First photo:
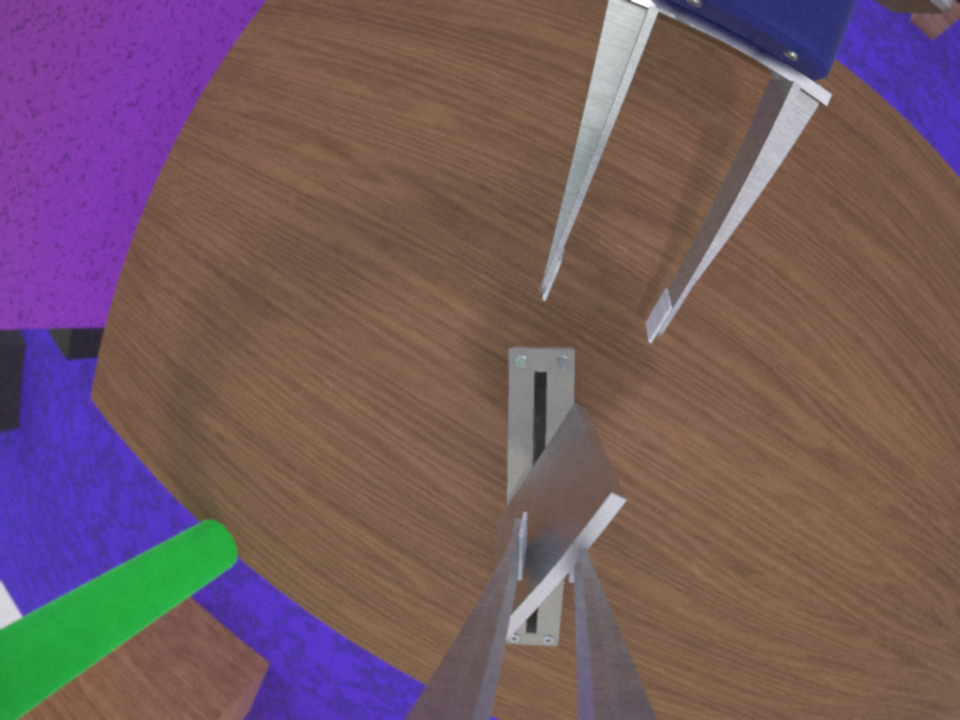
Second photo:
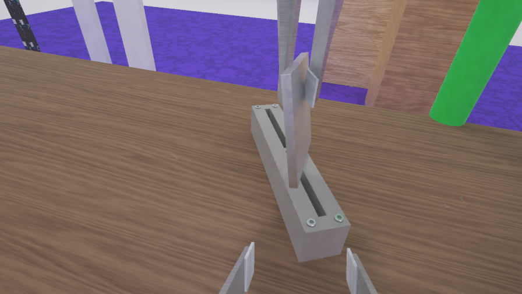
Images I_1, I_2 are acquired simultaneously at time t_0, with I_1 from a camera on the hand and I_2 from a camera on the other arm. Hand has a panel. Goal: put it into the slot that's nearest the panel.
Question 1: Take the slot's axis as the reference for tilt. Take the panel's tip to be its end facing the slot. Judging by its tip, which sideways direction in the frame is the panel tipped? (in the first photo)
Left

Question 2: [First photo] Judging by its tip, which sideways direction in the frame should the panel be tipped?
Right

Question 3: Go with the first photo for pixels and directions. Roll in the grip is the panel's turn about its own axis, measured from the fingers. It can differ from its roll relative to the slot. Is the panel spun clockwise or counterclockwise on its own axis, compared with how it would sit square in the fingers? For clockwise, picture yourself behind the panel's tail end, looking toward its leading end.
clockwise

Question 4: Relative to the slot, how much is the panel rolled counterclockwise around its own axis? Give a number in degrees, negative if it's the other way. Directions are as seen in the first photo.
-29

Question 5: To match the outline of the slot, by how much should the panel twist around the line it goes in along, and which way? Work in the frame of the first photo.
Anticlockwise, 29°.

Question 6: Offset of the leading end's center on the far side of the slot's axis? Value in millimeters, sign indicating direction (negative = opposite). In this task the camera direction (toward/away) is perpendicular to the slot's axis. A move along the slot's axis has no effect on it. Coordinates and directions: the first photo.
7.3

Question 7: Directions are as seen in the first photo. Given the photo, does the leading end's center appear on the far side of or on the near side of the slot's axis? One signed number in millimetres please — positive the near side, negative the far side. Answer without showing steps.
-7.3

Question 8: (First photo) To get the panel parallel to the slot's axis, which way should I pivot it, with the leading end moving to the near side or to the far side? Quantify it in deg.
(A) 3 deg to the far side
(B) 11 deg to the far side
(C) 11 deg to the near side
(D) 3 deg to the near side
B

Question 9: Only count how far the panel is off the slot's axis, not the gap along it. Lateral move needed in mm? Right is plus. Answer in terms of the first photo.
-1.0 mm

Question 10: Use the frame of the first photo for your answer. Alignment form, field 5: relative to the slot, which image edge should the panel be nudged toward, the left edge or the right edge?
Left edge
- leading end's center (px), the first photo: (538, 469)
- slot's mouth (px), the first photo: (539, 446)
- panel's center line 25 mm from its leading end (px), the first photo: (542, 501)
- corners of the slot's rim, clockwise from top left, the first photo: (534, 371), (546, 371), (542, 515), (530, 515)
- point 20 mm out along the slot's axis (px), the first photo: (537, 459)
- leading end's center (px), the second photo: (301, 160)
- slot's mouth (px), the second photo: (303, 178)
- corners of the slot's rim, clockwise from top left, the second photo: (285, 151), (292, 150), (326, 214), (318, 216)
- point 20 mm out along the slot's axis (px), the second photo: (307, 156)
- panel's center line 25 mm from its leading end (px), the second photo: (300, 128)
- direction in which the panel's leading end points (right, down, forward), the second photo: [0.11, 0.89, 0.44]
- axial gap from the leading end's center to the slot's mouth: 10.7 mm
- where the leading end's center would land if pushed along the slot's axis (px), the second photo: (299, 172)
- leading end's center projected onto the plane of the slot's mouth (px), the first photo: (539, 462)
